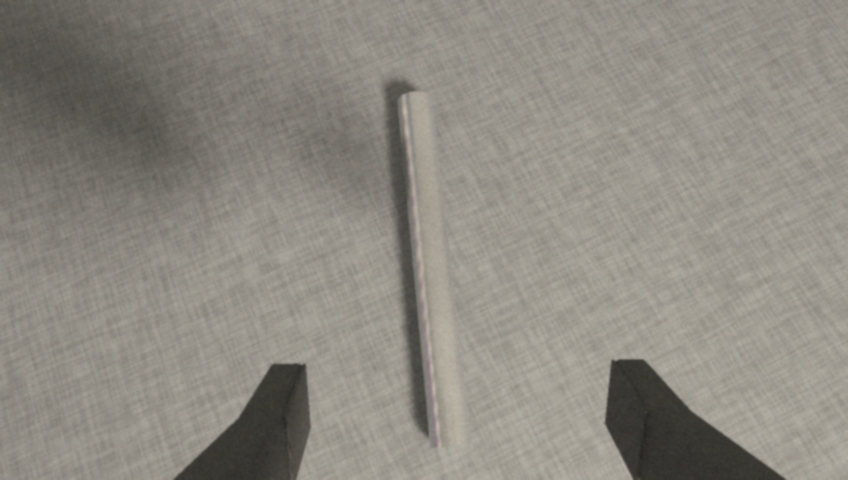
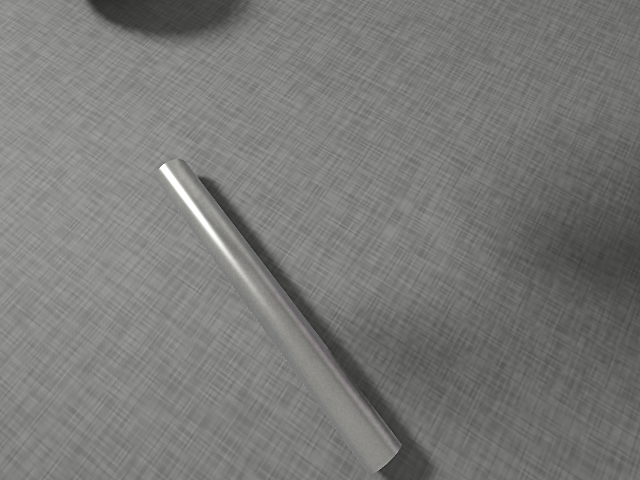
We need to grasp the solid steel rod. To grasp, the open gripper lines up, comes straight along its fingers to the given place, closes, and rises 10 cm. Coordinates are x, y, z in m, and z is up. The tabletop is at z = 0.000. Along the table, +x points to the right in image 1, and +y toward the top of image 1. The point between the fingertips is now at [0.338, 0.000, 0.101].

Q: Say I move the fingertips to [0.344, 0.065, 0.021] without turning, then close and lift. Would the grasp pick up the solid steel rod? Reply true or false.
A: false
